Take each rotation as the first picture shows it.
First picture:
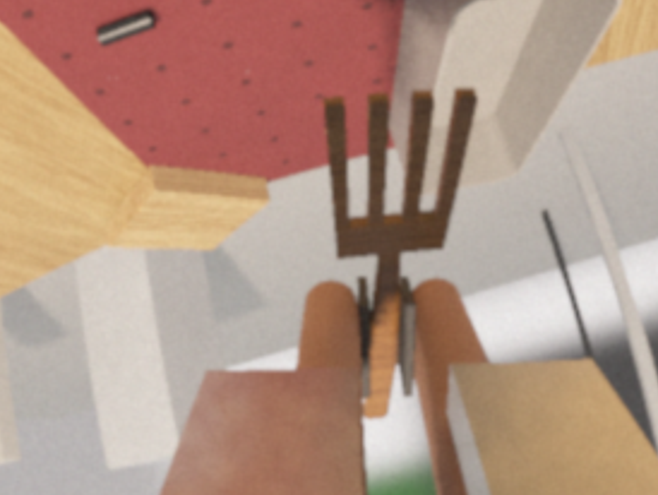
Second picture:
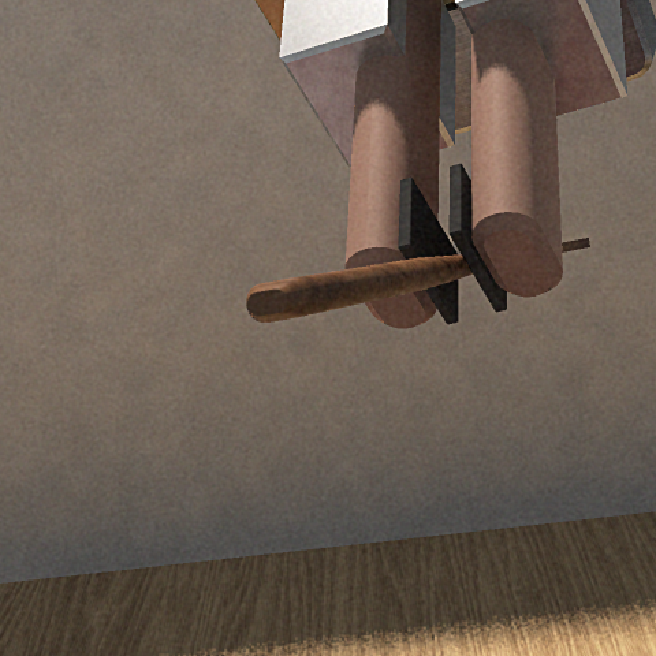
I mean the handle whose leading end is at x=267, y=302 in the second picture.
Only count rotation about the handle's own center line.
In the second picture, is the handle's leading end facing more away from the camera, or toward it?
Toward

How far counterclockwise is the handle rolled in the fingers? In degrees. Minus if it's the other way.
+5
